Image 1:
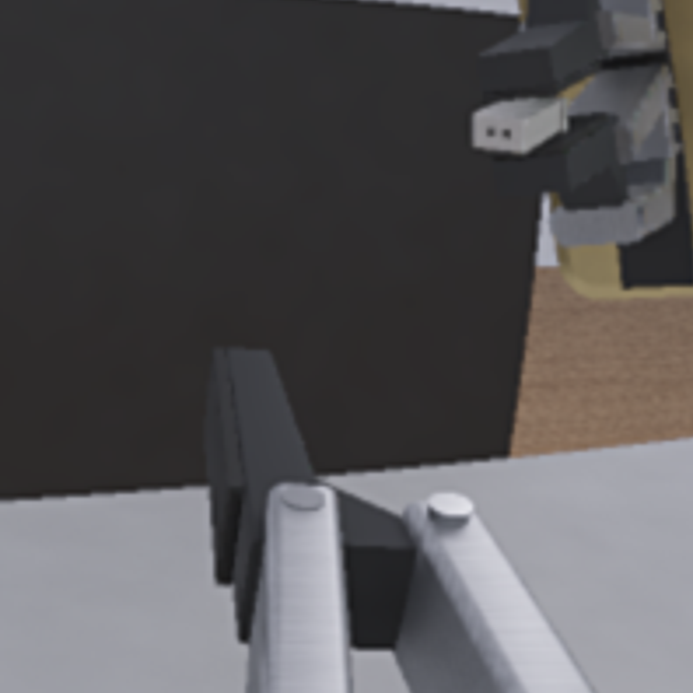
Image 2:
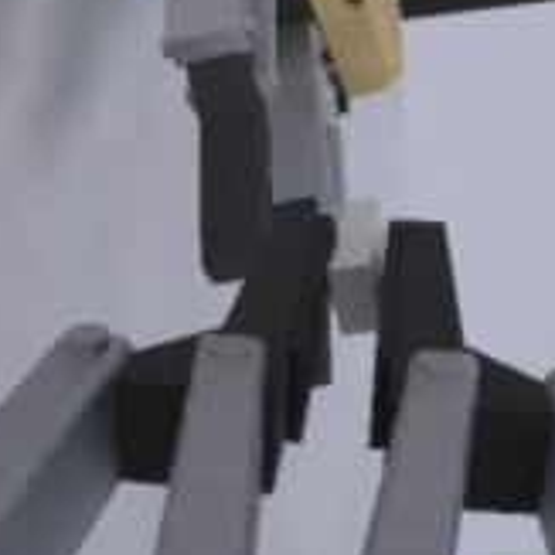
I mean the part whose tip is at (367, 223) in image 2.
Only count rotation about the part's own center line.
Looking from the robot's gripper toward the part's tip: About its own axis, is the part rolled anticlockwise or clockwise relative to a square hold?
anticlockwise
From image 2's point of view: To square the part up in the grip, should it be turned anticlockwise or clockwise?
clockwise
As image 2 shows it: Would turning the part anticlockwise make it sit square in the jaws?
no
